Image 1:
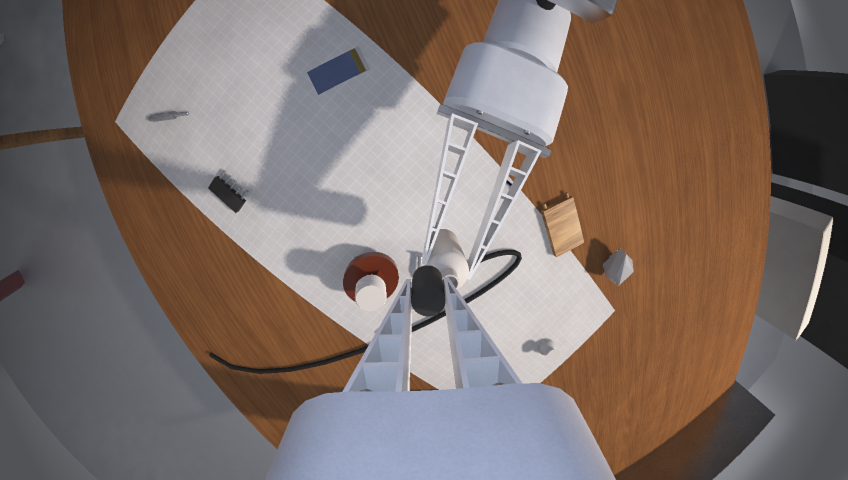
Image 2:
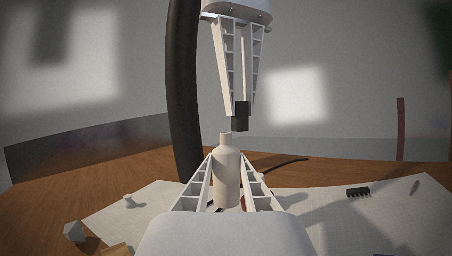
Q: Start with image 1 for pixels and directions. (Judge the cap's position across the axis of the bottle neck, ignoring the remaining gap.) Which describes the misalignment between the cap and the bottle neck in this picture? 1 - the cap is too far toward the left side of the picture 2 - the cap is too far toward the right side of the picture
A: 1

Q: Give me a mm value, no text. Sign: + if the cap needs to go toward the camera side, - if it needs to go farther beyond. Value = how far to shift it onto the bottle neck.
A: -6

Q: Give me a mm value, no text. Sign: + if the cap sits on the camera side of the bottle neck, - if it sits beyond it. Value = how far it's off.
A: 6
